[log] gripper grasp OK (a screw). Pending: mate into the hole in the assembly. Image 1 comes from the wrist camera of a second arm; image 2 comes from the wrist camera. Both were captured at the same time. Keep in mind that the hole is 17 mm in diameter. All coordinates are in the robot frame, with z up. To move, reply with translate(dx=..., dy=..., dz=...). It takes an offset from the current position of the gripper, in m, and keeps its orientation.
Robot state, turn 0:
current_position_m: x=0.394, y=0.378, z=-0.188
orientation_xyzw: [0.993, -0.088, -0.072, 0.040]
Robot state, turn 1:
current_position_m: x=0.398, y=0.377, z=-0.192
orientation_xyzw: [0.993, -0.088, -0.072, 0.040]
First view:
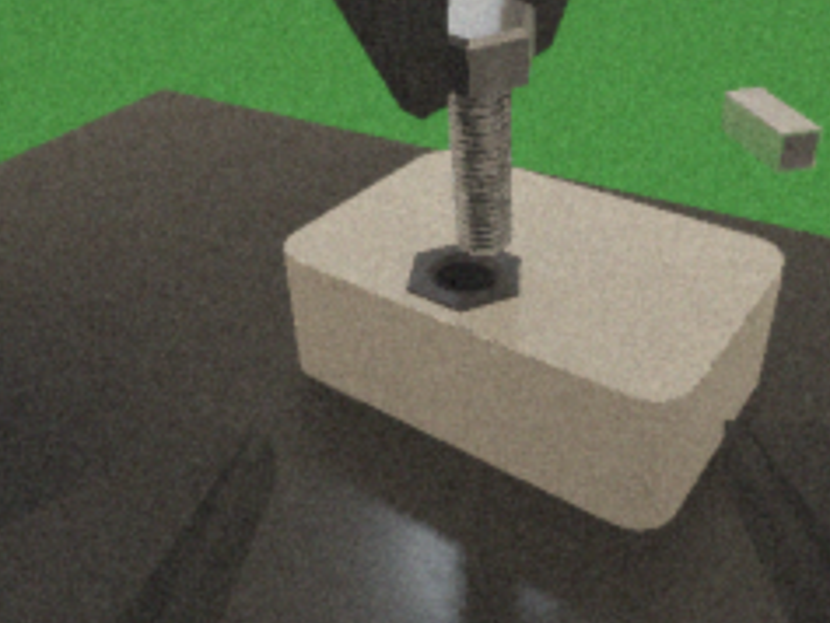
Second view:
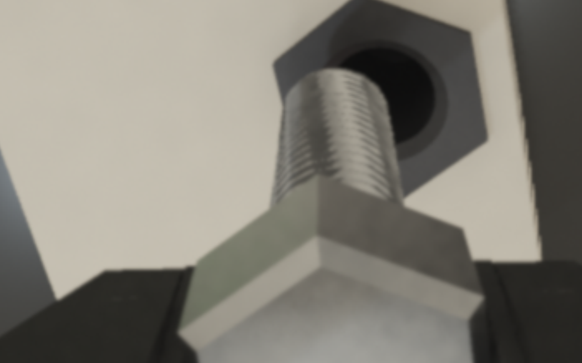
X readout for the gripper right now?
0.398 m
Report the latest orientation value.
[0.993, -0.088, -0.072, 0.040]
